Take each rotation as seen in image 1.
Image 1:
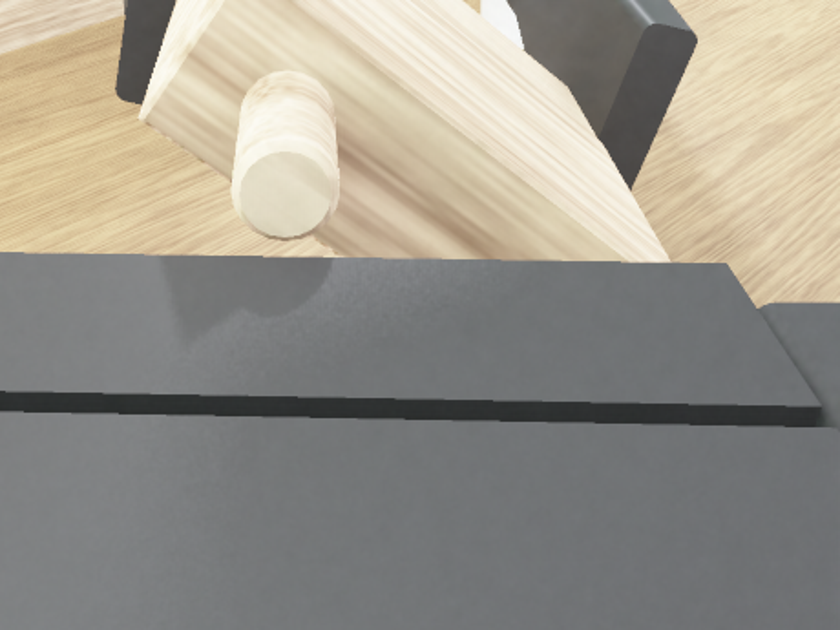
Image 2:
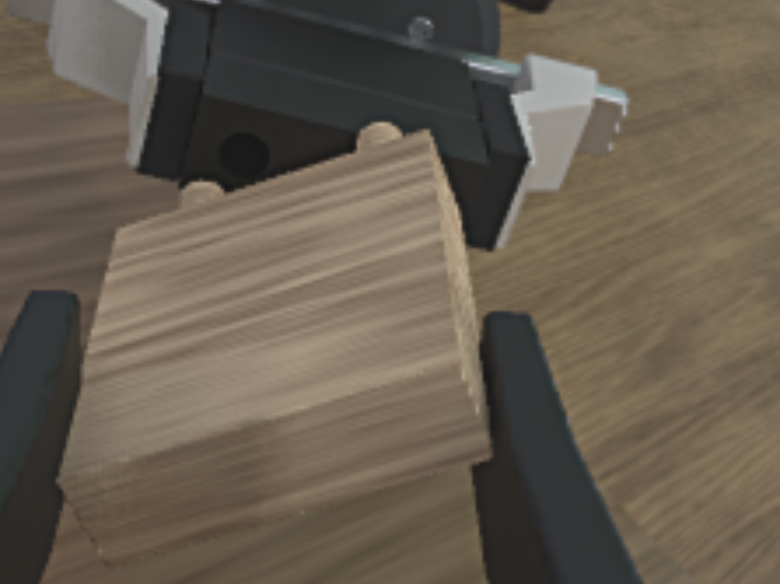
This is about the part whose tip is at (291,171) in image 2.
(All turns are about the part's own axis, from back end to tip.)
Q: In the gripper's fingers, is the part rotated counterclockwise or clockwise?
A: Clockwise
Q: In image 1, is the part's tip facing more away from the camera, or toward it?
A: Toward
